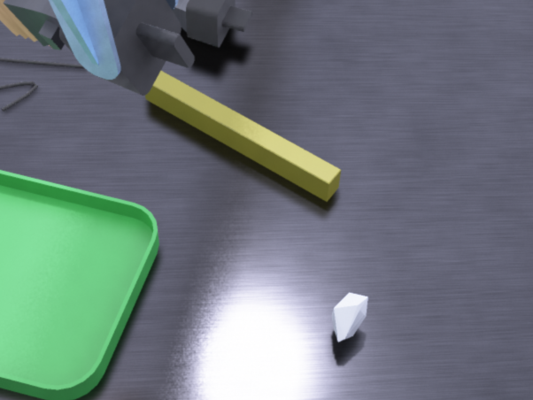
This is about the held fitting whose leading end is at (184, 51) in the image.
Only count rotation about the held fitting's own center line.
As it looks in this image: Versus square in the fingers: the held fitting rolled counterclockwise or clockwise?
counterclockwise
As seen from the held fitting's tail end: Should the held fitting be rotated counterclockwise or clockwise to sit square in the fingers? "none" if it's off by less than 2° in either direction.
counterclockwise
